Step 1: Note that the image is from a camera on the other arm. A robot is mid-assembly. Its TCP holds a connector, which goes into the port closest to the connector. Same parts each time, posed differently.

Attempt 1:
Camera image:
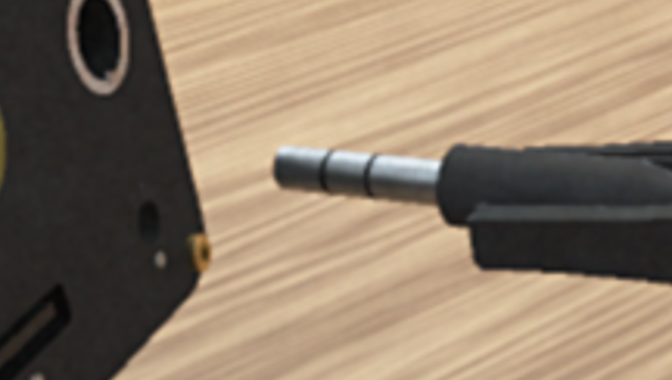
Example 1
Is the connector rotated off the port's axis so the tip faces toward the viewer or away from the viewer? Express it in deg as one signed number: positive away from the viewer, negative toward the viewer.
10.7
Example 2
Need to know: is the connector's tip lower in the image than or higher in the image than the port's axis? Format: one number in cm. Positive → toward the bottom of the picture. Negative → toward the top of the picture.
-0.82
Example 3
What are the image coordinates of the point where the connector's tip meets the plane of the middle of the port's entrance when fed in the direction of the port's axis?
(139, 166)

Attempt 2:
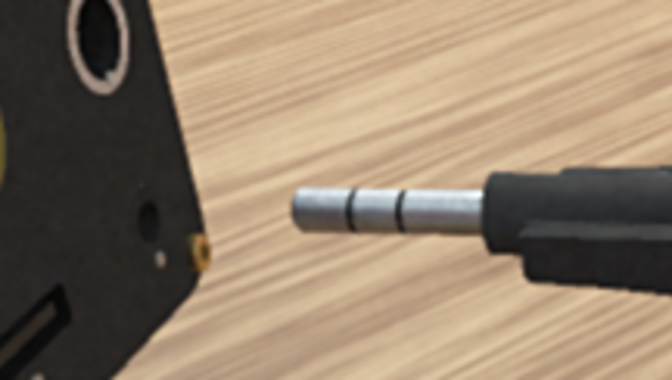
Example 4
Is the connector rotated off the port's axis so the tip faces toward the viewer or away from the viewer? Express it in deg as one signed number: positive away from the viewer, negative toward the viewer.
0.0
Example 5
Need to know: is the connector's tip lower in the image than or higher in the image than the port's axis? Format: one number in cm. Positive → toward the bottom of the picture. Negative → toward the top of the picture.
-0.21
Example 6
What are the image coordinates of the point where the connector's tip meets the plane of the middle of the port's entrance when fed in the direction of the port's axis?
(131, 208)
